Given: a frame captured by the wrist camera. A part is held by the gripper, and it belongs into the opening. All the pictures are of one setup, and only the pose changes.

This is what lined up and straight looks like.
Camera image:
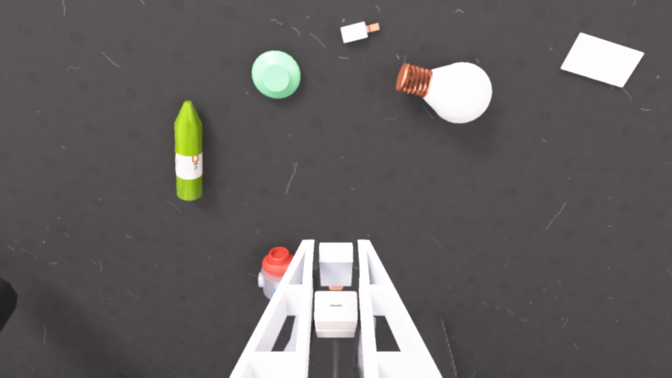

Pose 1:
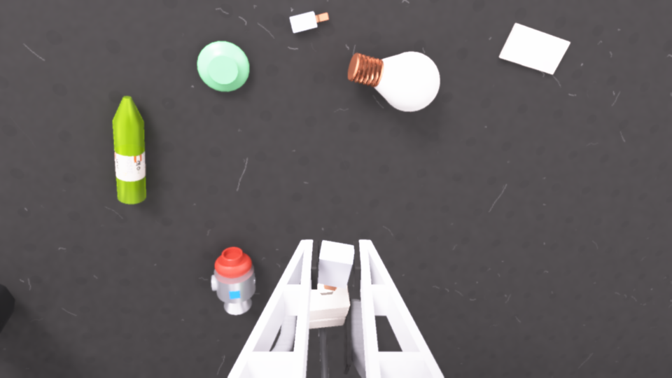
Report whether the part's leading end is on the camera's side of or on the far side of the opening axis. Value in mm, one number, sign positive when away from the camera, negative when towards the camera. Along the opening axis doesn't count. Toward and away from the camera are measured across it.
-2.4
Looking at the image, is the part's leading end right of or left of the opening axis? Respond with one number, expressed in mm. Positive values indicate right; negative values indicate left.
0.9
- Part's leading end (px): (329, 289)
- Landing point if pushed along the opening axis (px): (327, 299)
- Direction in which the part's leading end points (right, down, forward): [-0.09, 0.58, 0.81]

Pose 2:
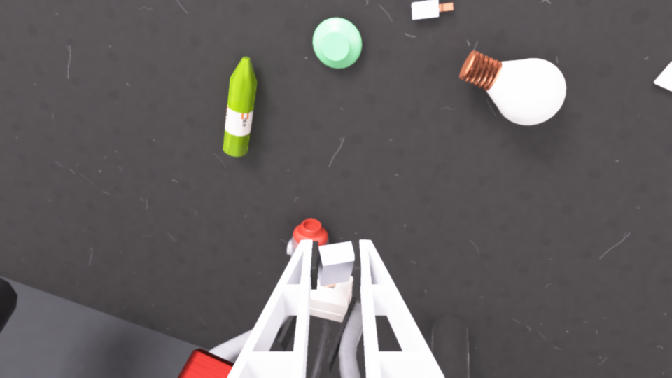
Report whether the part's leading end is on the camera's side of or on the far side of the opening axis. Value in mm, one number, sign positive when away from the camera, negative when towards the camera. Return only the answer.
-1.2
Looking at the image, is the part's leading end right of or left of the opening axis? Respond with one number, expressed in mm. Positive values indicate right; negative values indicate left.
1.0
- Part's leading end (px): (330, 285)
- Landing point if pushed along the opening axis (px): (330, 288)
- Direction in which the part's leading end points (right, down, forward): [-0.08, 0.53, 0.84]

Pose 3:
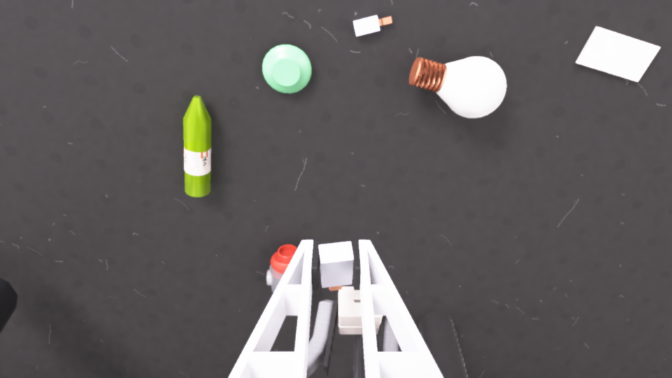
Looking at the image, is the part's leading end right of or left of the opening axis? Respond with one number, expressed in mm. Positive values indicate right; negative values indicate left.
-10.9
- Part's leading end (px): (335, 289)
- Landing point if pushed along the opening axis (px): (335, 299)
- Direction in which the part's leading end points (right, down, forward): [0.00, 0.58, 0.81]

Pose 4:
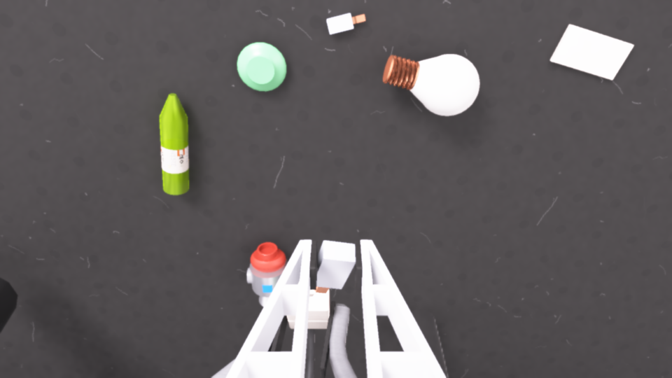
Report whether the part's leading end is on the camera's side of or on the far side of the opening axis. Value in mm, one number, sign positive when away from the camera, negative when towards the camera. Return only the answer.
-4.5
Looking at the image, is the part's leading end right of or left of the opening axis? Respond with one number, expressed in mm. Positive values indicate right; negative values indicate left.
5.8
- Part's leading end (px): (320, 292)
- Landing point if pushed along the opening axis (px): (321, 303)
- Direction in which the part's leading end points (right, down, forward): [-0.23, 0.62, 0.75]

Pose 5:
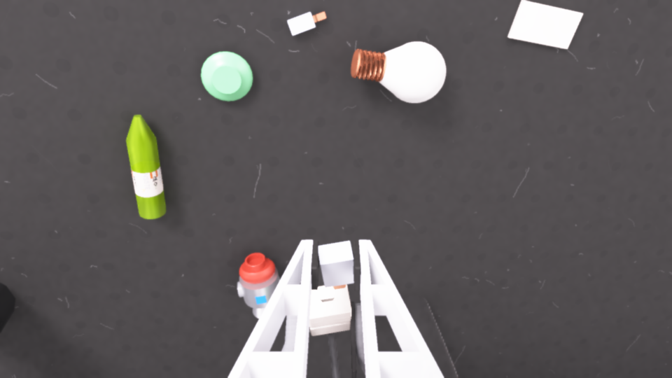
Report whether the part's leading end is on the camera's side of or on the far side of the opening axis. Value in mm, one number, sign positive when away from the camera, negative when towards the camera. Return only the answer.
1.1
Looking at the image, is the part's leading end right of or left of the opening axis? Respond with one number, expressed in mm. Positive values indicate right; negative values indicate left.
5.5
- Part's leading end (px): (339, 287)
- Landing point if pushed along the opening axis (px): (340, 296)
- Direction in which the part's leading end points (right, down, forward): [0.06, 0.57, 0.82]

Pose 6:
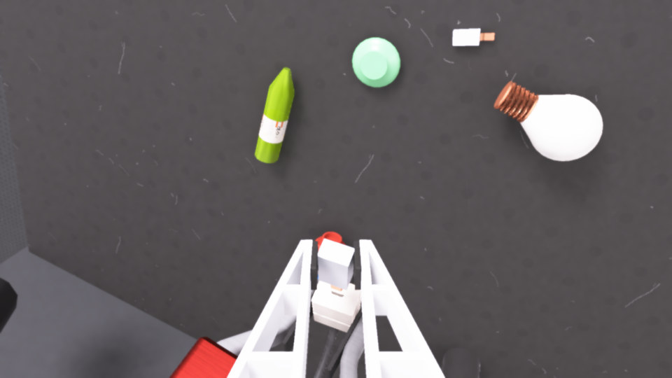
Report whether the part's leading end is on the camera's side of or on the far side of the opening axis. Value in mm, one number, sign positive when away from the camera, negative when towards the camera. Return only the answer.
-1.2
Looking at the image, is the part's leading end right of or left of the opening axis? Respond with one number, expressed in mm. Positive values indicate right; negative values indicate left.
-0.6
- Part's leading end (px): (335, 289)
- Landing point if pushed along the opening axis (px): (335, 296)
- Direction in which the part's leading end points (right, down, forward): [0.00, 0.58, 0.81]

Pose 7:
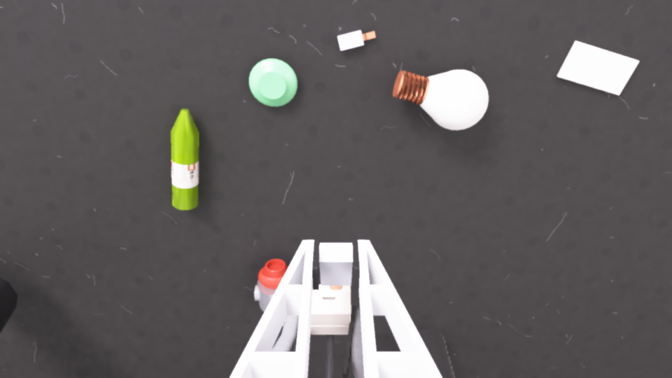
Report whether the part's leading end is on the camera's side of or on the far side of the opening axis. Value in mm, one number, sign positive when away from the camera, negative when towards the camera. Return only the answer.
-0.4
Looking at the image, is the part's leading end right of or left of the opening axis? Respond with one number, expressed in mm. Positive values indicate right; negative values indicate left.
3.1
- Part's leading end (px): (336, 289)
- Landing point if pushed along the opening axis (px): (336, 299)
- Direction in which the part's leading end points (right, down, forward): [0.00, 0.58, 0.81]
